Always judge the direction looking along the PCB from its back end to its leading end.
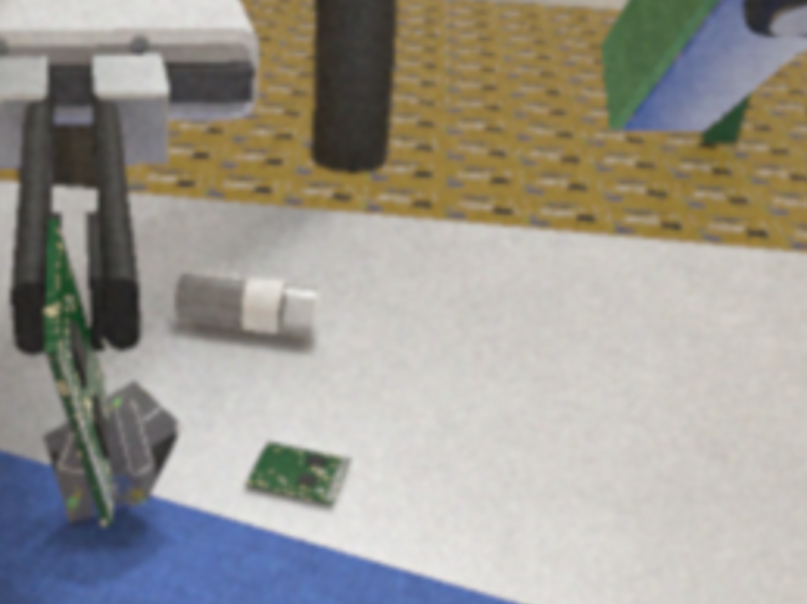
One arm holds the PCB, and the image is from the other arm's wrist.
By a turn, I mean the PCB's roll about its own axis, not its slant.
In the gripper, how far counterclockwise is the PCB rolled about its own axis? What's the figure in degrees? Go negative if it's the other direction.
-11
